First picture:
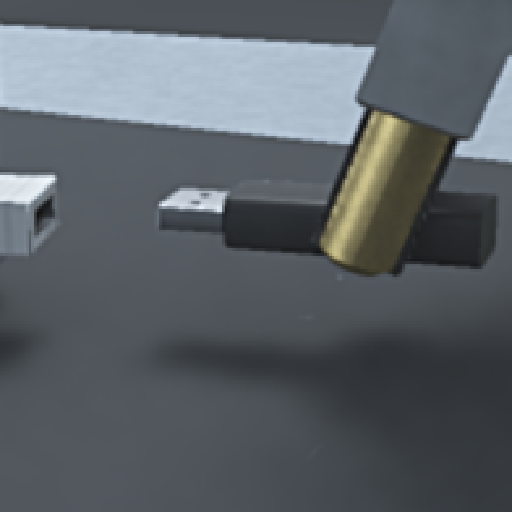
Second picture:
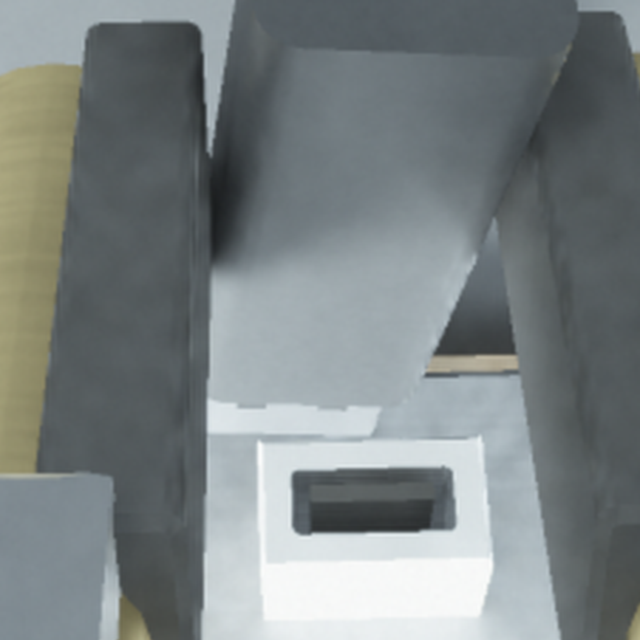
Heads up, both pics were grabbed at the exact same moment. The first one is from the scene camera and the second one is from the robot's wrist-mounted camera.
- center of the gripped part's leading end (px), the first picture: [169, 208]
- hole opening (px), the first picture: [44, 215]
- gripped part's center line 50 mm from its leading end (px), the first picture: [463, 229]
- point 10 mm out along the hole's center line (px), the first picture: [97, 217]
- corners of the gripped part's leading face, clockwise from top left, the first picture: [157, 205], [180, 188], [180, 211], [157, 229]
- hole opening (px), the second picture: [373, 500]
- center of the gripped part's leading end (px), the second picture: [282, 403]
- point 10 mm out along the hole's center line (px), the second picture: [376, 456]
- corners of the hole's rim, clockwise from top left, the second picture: [290, 469], [452, 465], [457, 531], [292, 535]
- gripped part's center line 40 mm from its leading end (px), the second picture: [367, 112]
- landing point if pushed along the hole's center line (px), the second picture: [286, 502]
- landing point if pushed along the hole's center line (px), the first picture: [54, 205]

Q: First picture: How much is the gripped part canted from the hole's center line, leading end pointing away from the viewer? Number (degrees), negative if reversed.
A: +6.5

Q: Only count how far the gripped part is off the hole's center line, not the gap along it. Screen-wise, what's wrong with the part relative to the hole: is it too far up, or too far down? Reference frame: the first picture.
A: It's too far up on the screen.

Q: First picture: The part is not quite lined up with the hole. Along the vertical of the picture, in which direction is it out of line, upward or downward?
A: Upward

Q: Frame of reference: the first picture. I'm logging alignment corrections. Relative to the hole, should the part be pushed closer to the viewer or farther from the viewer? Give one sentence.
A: It should be pushed closer to the viewer.

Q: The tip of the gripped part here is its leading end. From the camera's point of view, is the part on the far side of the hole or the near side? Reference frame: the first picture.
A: The far side
